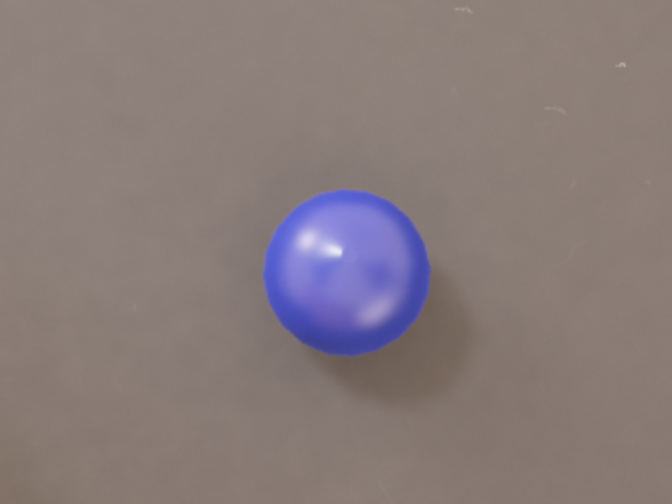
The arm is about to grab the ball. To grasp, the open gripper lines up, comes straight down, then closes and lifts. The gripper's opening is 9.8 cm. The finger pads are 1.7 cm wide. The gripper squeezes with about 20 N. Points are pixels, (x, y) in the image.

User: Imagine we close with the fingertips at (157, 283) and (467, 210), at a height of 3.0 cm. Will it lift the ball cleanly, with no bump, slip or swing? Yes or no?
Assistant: Yes
